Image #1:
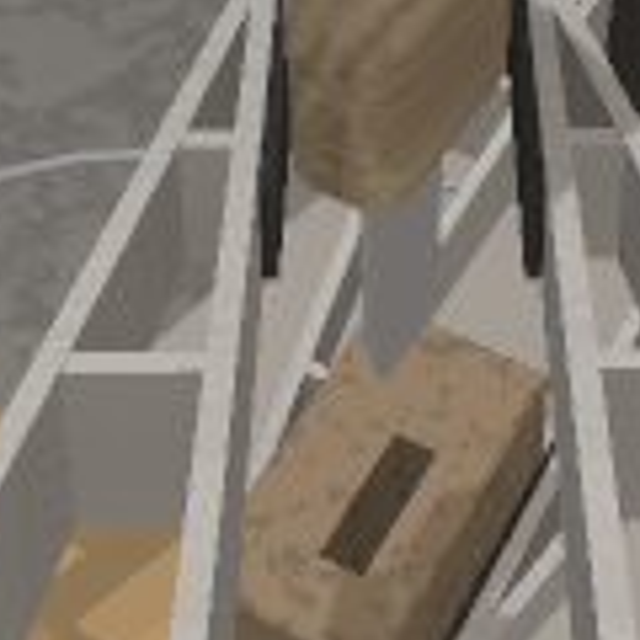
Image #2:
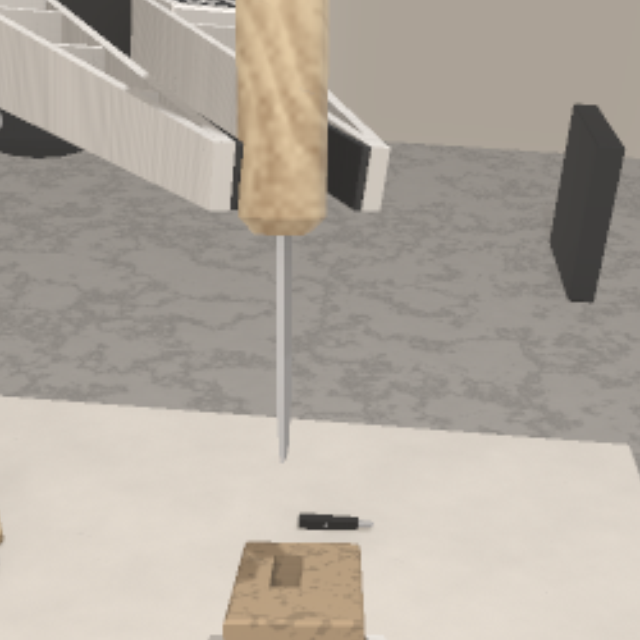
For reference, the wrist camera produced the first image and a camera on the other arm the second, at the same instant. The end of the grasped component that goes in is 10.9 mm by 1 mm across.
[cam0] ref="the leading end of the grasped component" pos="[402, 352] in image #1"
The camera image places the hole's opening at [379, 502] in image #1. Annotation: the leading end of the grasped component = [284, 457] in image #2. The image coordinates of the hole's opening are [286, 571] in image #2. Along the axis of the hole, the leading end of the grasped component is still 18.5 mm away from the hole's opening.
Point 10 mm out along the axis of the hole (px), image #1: [378, 442]
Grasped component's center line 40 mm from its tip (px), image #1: [401, 41]
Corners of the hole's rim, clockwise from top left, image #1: [395, 432], [438, 452], [362, 576], [318, 555]
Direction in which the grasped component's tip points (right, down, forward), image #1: [-0.01, 0.73, 0.69]
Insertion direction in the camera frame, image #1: [-0.01, 0.73, 0.69]
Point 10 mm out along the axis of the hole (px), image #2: [287, 507]
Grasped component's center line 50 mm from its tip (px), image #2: [284, 67]
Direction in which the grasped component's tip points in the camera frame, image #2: [-0.01, 0.94, 0.35]
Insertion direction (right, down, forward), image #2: [-0.01, 0.94, 0.35]
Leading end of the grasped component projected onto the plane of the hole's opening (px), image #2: [284, 580]
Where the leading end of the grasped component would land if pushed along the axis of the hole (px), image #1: [402, 469]

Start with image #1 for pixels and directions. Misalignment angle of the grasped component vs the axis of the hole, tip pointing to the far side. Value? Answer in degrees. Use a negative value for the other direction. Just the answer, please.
0.0

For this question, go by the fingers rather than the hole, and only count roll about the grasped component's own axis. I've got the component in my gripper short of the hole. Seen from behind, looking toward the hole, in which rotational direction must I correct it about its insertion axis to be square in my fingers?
Counter-clockwise

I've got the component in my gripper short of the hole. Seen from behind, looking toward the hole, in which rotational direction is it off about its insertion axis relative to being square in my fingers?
Clockwise

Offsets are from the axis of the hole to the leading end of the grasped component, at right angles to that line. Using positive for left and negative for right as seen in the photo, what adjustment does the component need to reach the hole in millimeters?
+2 mm

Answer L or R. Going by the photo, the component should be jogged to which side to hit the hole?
L

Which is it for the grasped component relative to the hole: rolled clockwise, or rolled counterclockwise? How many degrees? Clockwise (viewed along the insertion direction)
Clockwise, 2.9°

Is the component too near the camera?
No

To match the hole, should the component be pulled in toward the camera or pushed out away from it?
Pulled in
